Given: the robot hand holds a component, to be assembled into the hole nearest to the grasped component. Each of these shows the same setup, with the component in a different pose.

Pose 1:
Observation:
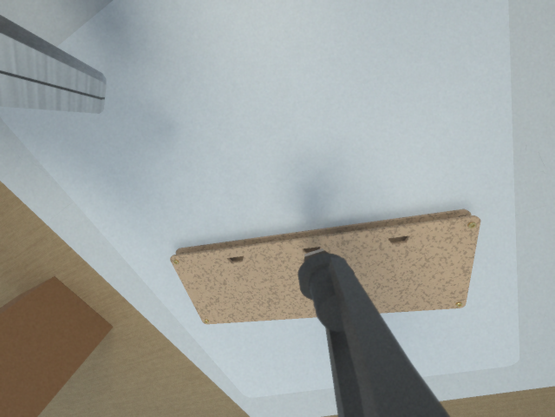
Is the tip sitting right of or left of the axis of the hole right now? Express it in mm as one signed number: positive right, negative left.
1.4
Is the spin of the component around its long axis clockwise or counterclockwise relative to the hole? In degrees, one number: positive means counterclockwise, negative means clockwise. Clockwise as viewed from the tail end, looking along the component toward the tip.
7
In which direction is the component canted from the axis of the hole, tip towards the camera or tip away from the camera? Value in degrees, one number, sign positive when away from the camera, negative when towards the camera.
21
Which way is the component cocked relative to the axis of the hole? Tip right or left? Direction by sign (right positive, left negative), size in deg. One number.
-6
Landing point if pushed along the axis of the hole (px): [313, 248]

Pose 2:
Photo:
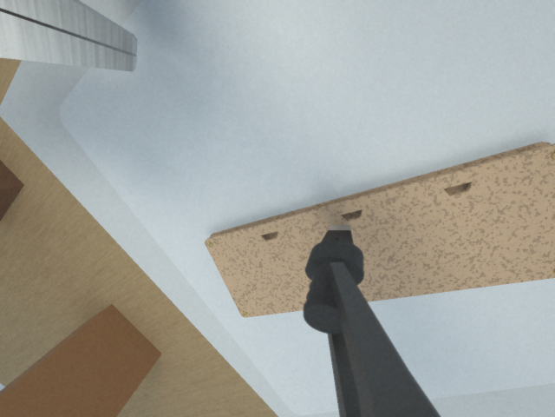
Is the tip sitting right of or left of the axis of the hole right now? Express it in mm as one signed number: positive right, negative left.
-9.0
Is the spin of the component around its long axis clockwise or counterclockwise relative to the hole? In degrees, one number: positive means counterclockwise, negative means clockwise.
-11
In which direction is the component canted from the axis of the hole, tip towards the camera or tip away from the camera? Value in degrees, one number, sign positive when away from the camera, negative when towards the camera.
0
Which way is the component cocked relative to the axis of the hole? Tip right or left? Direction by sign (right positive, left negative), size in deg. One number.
8
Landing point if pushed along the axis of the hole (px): [340, 226]

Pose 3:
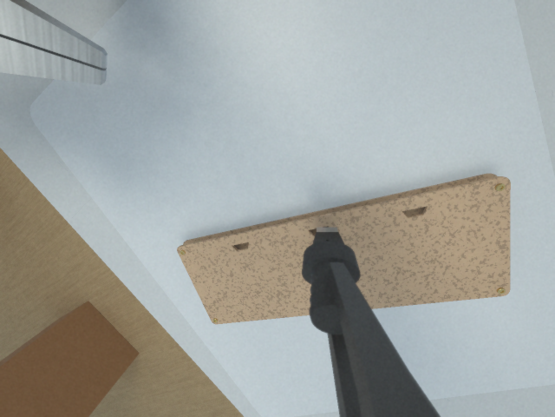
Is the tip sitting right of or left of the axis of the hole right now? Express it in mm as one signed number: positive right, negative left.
5.2
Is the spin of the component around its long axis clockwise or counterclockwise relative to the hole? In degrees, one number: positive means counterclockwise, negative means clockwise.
-13
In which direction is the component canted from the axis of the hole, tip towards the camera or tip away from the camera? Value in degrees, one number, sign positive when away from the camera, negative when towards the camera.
-1
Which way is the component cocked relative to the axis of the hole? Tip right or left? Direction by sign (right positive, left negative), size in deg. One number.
0
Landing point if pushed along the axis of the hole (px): [326, 230]

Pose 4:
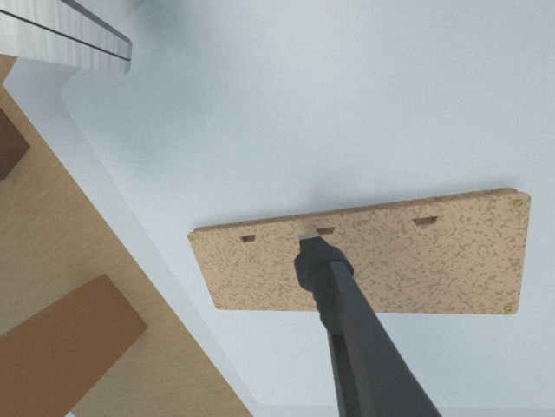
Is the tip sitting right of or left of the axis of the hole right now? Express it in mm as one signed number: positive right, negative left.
-11.2
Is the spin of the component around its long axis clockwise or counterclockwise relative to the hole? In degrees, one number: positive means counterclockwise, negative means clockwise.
-4
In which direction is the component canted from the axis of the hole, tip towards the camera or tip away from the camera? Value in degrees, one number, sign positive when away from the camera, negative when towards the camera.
8
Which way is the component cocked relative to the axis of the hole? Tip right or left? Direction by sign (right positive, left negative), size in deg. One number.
-17
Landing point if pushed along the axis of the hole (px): [308, 233]

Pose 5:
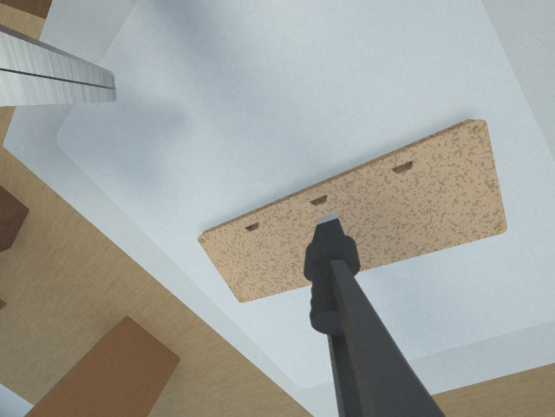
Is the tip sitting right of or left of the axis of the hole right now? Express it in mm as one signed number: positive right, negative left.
6.0
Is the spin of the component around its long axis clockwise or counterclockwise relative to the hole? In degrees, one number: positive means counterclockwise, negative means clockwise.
0
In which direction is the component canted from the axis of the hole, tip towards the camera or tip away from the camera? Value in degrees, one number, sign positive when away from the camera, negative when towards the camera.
-7
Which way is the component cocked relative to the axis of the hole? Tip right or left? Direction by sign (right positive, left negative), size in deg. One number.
1
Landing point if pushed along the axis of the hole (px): [327, 205]

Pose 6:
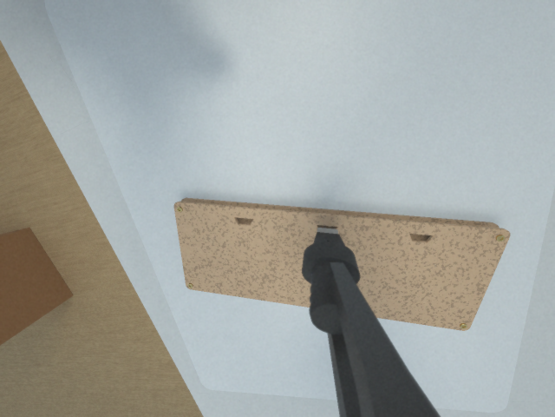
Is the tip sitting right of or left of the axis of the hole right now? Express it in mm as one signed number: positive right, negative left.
0.0
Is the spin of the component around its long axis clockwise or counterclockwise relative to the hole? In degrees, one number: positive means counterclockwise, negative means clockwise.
0
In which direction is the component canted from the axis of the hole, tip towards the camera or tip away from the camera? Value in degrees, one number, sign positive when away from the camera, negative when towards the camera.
0
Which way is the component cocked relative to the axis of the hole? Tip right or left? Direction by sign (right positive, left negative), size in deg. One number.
0
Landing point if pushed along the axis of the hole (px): [326, 229]

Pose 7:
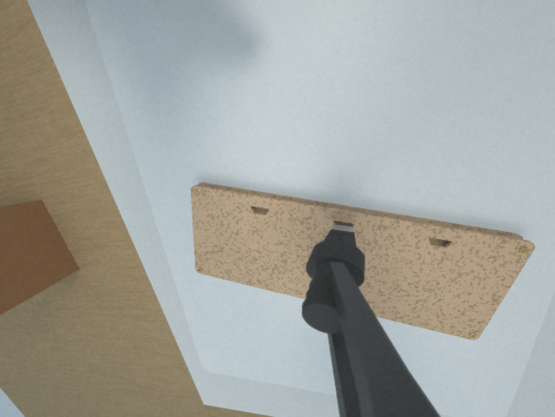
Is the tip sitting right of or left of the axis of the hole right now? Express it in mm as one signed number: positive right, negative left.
0.0
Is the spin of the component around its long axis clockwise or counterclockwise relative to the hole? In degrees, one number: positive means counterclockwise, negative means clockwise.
7
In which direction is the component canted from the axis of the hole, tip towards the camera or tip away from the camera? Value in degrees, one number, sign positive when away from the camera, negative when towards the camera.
-1
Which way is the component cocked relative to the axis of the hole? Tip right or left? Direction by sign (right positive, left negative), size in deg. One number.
8
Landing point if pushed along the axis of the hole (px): [343, 225]

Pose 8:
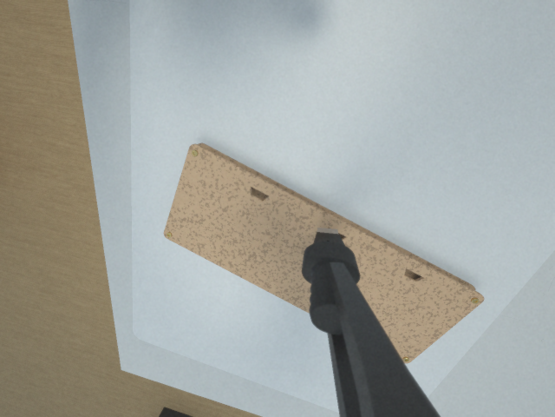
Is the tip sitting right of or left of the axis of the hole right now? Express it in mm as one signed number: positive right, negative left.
-5.5
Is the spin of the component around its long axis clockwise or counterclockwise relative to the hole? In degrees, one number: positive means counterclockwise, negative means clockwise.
25
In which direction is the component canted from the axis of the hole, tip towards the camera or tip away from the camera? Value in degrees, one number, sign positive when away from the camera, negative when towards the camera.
0
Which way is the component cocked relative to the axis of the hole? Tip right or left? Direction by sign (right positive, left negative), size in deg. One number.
0
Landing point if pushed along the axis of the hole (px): [326, 230]
